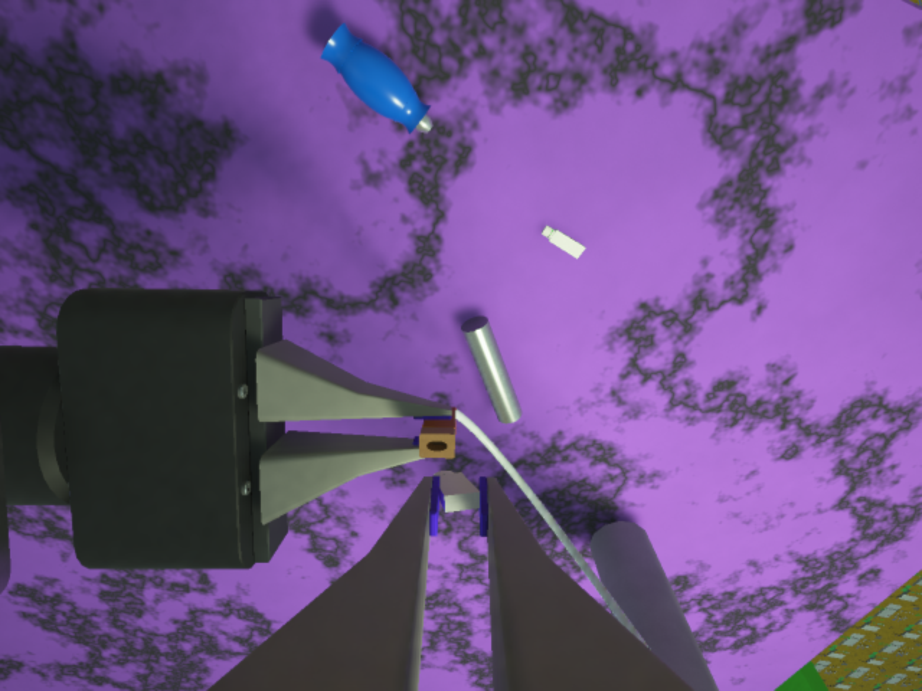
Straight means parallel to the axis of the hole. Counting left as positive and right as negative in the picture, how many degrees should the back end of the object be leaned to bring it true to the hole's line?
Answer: 10°

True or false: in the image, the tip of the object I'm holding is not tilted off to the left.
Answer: False

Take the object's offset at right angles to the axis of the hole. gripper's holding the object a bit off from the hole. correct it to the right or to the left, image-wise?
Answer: to the left

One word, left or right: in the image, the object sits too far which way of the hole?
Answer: right

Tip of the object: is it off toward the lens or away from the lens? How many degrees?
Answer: Away from the lens, 11°
